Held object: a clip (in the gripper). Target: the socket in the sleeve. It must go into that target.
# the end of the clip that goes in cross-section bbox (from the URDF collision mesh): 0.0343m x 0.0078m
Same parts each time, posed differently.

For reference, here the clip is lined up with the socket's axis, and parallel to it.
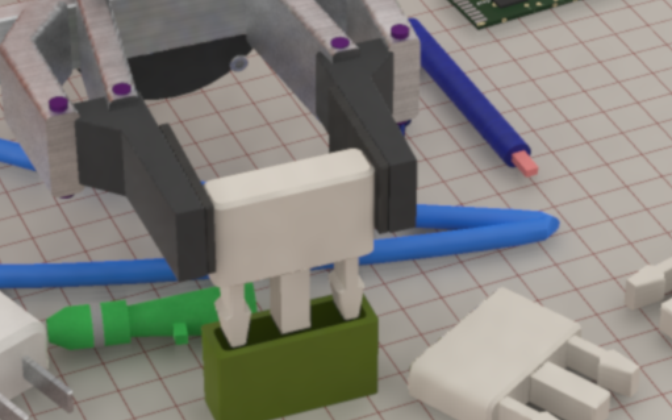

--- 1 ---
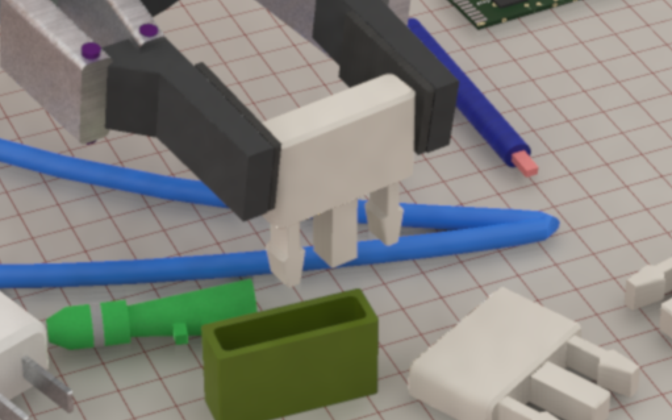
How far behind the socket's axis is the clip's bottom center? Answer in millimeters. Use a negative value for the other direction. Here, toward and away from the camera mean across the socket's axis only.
13.0

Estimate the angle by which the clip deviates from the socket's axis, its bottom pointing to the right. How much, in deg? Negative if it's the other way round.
0

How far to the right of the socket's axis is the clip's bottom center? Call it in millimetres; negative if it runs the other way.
10.5

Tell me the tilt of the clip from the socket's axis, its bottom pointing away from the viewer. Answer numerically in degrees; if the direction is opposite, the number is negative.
0

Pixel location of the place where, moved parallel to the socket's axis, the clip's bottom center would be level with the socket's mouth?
(335, 286)

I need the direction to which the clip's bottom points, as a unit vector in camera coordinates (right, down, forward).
[0.01, 0.80, 0.60]

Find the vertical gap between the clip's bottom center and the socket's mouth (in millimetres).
9.3 mm

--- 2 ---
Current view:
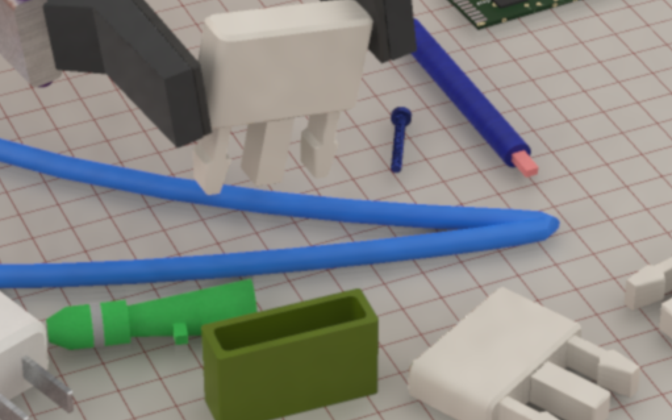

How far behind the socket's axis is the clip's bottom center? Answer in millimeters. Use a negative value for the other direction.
12.2

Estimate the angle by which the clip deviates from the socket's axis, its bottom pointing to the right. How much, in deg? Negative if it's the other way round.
-10

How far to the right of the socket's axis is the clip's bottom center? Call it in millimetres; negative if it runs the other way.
-6.1

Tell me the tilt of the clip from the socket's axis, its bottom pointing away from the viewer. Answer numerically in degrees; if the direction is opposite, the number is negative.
-4

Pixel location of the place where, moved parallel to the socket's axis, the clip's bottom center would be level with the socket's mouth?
(263, 289)

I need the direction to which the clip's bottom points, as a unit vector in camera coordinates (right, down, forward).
[-0.15, 0.83, 0.54]

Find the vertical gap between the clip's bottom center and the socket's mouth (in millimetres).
33.2 mm

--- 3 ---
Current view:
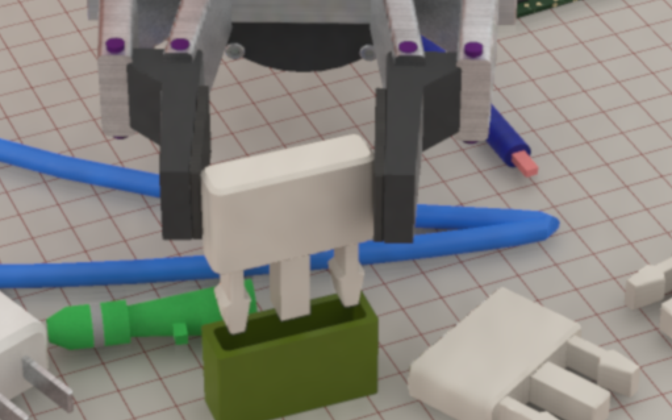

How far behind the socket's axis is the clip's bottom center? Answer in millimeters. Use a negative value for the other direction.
-0.1

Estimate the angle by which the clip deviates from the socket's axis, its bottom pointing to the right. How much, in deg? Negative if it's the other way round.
0

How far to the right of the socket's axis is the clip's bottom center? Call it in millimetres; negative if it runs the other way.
0.0

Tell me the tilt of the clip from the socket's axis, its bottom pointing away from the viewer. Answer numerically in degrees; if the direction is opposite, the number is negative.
0

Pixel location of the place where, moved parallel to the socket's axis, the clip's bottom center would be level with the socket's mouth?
(290, 323)

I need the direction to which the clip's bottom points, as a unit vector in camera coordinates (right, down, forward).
[0.02, 0.80, 0.60]

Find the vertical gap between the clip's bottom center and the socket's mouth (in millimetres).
4.5 mm

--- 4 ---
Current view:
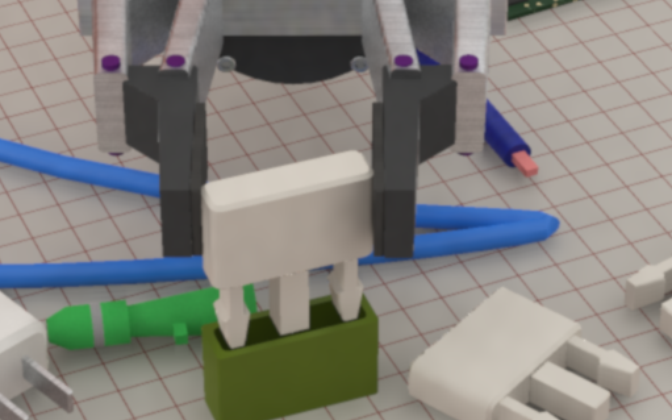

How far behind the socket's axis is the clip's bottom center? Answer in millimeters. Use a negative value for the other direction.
-0.1

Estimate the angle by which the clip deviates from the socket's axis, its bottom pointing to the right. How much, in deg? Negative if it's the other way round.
0

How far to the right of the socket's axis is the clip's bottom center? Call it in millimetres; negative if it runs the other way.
-0.3

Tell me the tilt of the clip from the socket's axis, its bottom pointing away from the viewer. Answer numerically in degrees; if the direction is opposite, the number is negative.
0

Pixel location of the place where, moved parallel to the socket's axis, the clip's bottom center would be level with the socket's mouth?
(289, 323)

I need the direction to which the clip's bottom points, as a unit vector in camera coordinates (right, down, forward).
[0.01, 0.79, 0.61]

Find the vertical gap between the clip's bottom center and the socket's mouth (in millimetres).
0.2 mm

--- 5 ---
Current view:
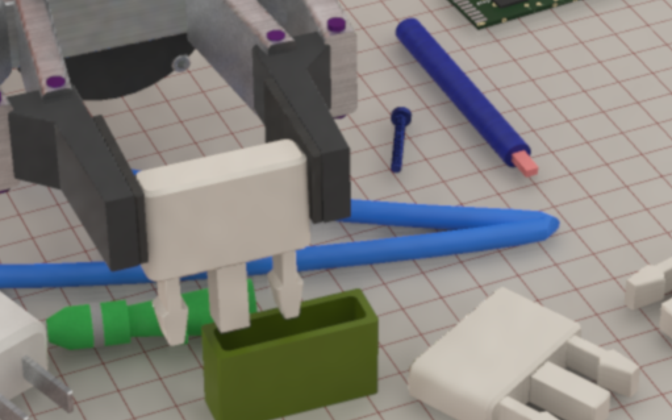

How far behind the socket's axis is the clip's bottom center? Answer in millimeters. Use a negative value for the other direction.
-3.4

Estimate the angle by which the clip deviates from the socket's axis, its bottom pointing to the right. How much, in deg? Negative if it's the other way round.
2

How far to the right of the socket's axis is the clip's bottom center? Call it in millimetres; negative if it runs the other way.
-13.8

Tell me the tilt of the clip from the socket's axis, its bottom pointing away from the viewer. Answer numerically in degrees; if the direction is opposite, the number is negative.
-5

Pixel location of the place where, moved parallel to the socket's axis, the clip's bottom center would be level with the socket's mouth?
(230, 334)

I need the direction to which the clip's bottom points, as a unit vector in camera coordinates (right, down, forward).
[0.05, 0.85, 0.53]

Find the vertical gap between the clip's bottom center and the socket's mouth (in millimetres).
3.7 mm

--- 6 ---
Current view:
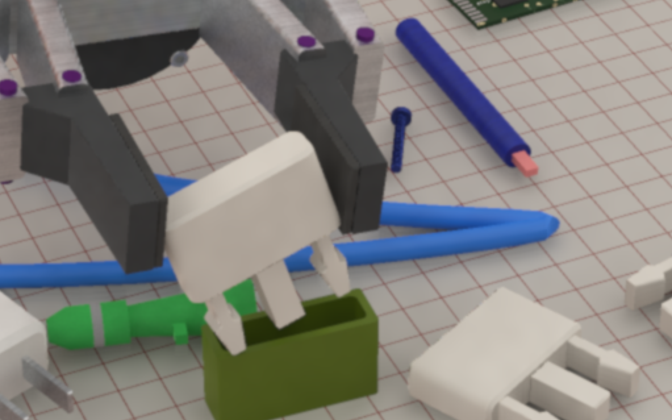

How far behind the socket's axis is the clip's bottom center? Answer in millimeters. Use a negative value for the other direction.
-2.3

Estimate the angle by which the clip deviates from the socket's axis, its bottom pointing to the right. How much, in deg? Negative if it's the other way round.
16

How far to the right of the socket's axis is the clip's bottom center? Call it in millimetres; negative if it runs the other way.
-1.0

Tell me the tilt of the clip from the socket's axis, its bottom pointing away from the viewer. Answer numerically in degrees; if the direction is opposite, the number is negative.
2

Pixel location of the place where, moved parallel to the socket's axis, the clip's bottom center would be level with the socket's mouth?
(285, 329)

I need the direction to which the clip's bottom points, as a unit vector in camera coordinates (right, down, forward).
[0.30, 0.74, 0.60]

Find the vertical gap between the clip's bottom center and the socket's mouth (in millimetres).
4.6 mm

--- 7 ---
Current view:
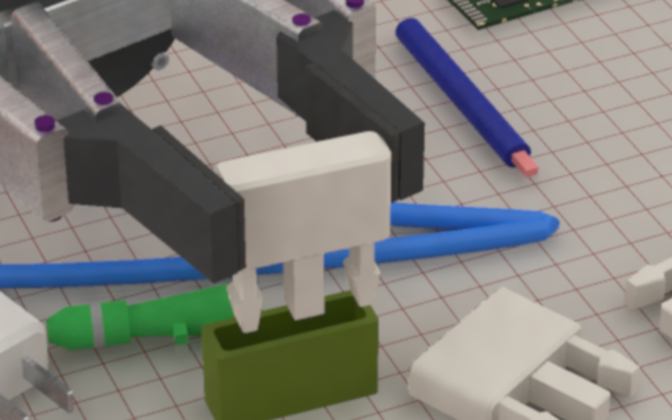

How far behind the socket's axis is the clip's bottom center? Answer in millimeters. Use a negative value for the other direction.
-8.1

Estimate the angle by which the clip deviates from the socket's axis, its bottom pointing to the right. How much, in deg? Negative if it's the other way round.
0

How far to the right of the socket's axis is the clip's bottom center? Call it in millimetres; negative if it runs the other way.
3.1

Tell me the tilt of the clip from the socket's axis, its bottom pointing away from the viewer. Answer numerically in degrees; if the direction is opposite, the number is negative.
0

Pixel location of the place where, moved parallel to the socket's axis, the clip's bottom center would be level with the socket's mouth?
(304, 345)

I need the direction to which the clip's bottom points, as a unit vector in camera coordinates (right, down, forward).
[0.02, 0.80, 0.60]

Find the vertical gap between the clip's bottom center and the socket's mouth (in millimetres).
11.3 mm
